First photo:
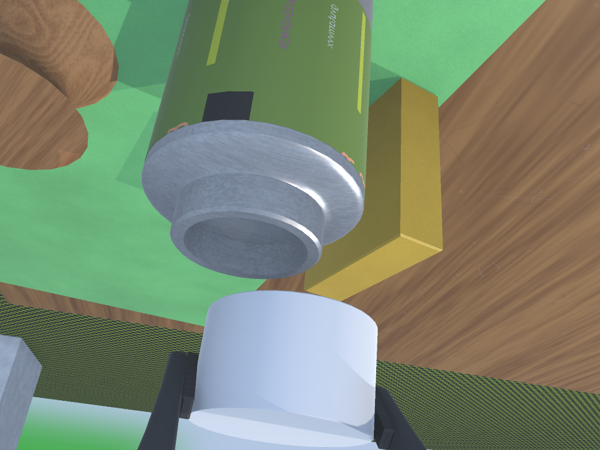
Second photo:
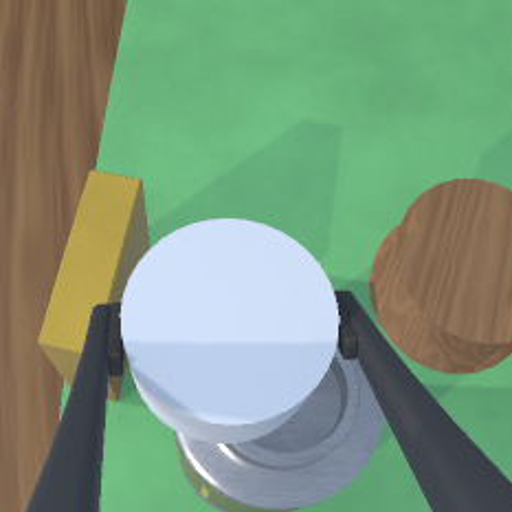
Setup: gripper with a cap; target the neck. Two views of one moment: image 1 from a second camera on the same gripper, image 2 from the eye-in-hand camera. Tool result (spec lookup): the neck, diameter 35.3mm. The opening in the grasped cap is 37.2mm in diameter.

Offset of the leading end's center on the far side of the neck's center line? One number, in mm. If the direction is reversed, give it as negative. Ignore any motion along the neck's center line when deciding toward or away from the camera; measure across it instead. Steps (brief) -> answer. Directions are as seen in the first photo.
The first photo: leading end at (292, 323), neck at (245, 248)
The second photo: leading end at (223, 352), neck at (286, 391)
Let g be the gap along the axis, d the offset away from the first photo's camera, and s the offset to the right in the first photo
s ≈ 13.0 mm
In the first photo it looks 15.8 mm out along the axis: 0.9 g + 0.44 d - 0.02 s = 15.8
In the second photo it looks -15.7 mm across the axis (right is positive): -0.72 d - 0.69 s = -15.7
Solving: g = 13.3 mm, d = 9.3 mm
Answer: +9.3

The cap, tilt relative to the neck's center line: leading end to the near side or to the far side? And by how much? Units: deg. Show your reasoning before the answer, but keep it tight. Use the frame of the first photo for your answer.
If it were straight, the cap would be seen about 71° from end-on
It's seen about 71° from end-on
Its tail end leans 71 - 71 = 0°
Answer: 0 degrees

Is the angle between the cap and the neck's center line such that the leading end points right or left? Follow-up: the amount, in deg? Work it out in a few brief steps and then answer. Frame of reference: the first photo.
Leading end at (292, 323)
20 mm back along its center line: (282, 410)
If it were straight, that would be at (283, 411)
The difference has a component of 0.9 px left
At about 4.58 px/mm, that's 0.9 / 4.58 = 0.2 mm
Its tail end leans asin(0.2 / 20) = 1° that way, so its leading end points right
Answer: right, 1 degree

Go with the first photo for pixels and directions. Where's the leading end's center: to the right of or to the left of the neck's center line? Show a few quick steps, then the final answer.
Leading end at (292, 323), neck at (245, 248)
Gap along the axis ≈ 13.3 mm
Pushed straight on, it lands at (297, 272)
Its miss has a component of 54.3 px right
Scale that way ≈ 4.19 px/mm
Offset = 54.3 / 4.19 = 13.0 mm
Answer: right
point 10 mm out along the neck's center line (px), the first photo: (239, 288)
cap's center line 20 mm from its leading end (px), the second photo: (229, 323)
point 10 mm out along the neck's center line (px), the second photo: (292, 381)
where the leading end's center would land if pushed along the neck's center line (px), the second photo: (221, 367)
